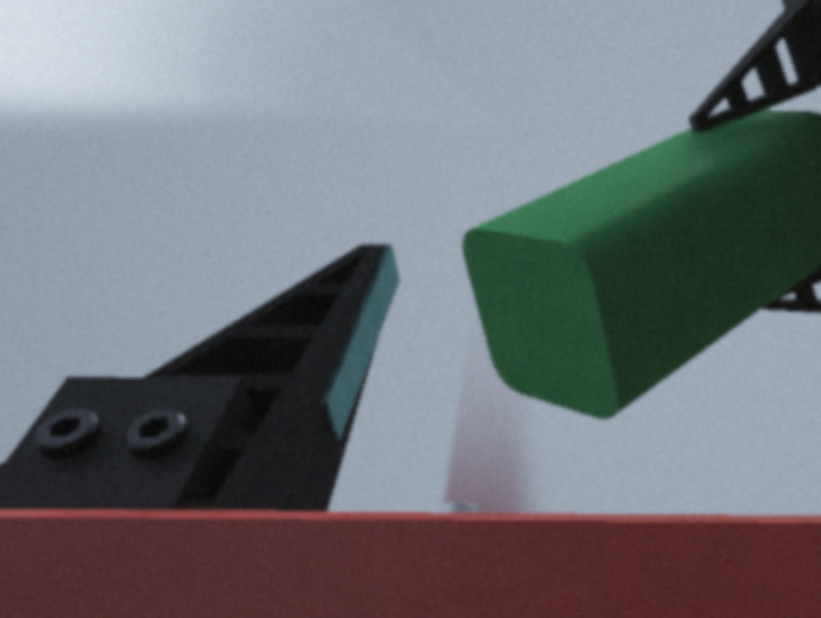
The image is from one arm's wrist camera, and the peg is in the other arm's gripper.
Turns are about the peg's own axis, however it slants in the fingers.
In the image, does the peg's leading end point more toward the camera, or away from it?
toward
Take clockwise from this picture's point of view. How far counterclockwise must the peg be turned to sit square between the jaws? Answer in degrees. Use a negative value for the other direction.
14.5
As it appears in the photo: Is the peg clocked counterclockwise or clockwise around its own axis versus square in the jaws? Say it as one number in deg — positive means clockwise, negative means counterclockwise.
14.5
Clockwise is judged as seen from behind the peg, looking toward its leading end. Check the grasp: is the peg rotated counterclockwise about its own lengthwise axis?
yes
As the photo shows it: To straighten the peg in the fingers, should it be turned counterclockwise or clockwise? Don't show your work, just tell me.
counterclockwise
